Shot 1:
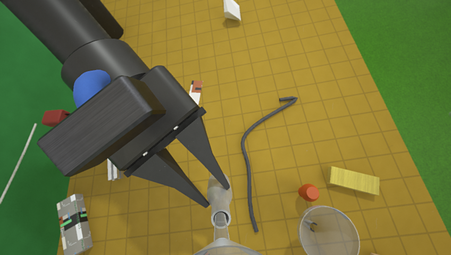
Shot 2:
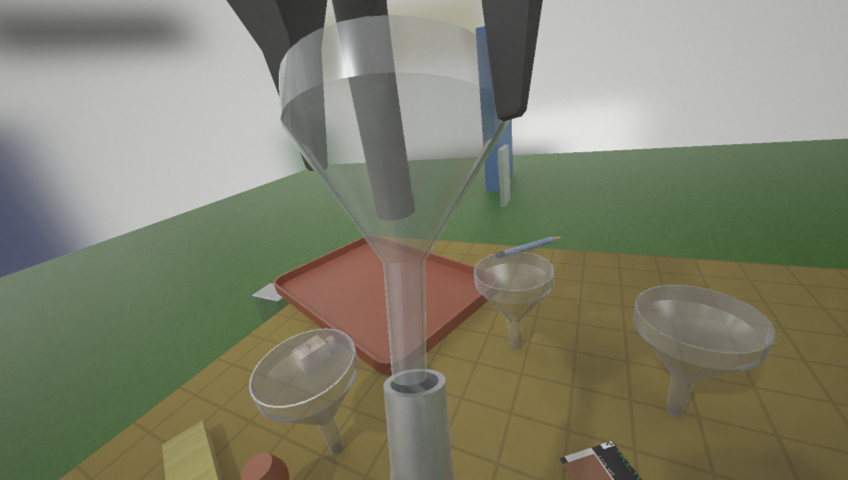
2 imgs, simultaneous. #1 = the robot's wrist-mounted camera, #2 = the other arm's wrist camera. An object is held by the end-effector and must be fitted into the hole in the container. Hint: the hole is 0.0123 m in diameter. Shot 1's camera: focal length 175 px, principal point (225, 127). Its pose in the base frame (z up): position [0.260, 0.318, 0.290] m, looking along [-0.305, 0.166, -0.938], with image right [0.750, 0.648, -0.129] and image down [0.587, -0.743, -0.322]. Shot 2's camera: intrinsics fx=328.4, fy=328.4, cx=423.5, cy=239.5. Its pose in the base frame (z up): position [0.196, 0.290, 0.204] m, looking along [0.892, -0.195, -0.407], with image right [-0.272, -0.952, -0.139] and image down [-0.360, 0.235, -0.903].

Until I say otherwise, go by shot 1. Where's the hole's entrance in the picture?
(221, 219)
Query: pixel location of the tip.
(220, 217)
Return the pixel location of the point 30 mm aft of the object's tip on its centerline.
(222, 247)
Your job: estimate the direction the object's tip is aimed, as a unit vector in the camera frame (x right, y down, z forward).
[-0.06, -0.10, 0.99]
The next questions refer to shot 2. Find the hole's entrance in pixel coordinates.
(414, 381)
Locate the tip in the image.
(409, 378)
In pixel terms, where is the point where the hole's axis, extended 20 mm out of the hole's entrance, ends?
(407, 302)
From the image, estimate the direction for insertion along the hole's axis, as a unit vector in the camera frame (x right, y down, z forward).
[0.08, 1.00, 0.01]
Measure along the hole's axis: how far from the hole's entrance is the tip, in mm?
2.0 mm
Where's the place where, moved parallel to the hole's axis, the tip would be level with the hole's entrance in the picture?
(410, 386)
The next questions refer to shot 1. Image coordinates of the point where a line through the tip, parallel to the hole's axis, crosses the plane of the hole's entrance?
(220, 215)
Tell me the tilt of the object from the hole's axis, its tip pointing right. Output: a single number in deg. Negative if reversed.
0
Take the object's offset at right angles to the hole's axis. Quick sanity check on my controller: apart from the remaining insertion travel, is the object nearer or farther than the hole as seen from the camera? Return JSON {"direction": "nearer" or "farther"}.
{"direction": "nearer"}
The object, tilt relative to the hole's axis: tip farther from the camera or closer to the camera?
Closer
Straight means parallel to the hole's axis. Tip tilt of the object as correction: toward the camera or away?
As correction, the tip should be tilted 4° away from the camera.
